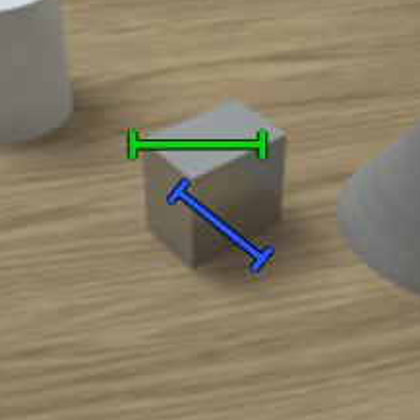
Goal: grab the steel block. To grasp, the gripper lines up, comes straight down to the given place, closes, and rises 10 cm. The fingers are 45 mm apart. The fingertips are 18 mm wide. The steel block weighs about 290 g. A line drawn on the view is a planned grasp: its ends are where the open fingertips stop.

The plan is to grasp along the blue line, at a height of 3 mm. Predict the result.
It's held firmly, and lifts cleanly.
